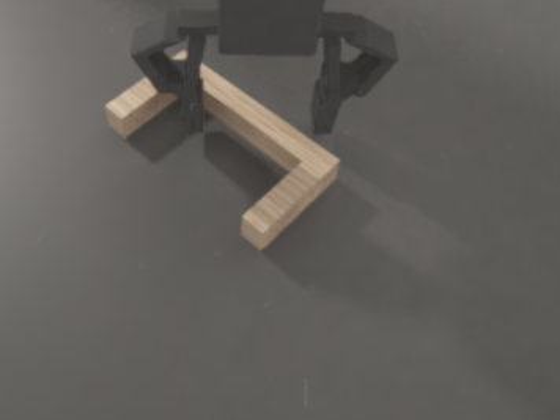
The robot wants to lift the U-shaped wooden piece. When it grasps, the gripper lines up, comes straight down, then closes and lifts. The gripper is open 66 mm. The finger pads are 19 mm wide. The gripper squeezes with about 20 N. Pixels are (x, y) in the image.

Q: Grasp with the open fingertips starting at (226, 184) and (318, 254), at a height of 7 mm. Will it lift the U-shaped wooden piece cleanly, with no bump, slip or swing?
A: Yes
